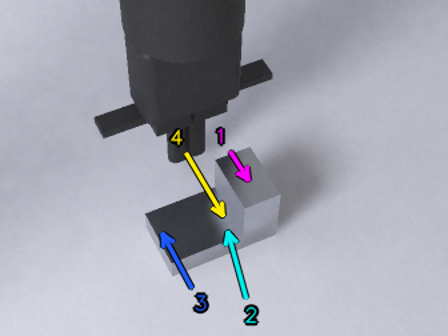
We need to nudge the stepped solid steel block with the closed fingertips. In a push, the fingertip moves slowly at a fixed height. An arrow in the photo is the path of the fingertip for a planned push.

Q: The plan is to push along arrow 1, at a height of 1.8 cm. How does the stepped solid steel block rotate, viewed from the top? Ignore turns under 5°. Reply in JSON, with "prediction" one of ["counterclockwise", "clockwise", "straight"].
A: {"prediction": "clockwise"}
